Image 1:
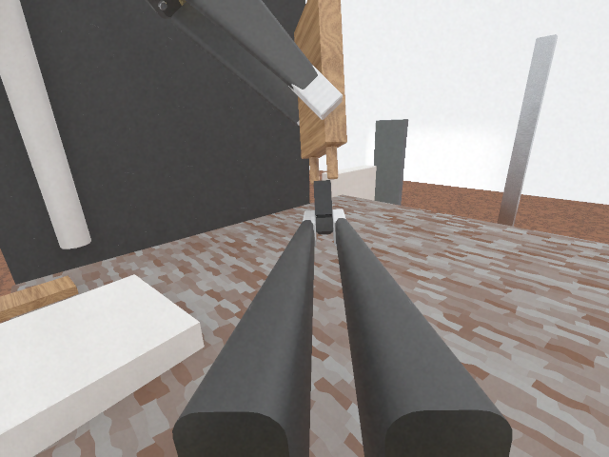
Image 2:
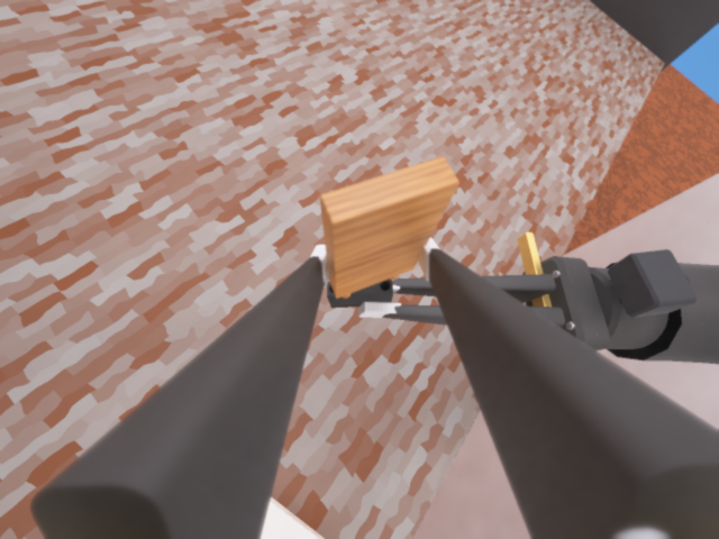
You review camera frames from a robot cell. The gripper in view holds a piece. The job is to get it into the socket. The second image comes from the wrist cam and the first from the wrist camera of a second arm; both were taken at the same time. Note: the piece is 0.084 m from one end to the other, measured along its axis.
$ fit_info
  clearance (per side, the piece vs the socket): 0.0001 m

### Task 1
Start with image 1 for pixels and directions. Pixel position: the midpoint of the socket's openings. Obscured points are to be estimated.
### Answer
[322, 185]

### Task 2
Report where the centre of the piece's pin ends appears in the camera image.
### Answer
[323, 181]

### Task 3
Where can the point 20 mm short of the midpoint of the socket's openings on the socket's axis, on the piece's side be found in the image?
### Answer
[320, 147]

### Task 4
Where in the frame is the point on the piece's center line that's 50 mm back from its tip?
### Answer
[317, 81]

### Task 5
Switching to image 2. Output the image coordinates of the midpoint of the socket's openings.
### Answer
[359, 286]

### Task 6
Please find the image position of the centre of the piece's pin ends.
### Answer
[369, 284]

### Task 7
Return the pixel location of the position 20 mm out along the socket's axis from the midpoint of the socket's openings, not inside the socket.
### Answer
[358, 273]

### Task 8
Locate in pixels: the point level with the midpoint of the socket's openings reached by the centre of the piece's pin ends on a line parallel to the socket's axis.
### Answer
[369, 285]

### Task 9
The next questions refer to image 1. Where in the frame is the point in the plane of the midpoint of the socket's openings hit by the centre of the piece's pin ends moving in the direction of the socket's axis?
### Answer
[323, 184]

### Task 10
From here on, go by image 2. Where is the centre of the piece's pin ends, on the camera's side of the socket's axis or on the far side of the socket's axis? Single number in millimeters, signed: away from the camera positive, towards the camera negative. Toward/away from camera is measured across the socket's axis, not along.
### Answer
+0.7

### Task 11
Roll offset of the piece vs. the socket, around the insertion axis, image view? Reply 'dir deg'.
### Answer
ccw 20.1

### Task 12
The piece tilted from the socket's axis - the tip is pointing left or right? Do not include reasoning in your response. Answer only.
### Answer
Left

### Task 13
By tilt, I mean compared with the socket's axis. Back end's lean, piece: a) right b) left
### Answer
a

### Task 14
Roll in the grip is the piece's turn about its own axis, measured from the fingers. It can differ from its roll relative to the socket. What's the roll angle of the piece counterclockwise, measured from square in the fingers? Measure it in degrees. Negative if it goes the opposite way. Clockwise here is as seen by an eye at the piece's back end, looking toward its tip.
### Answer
+20.1
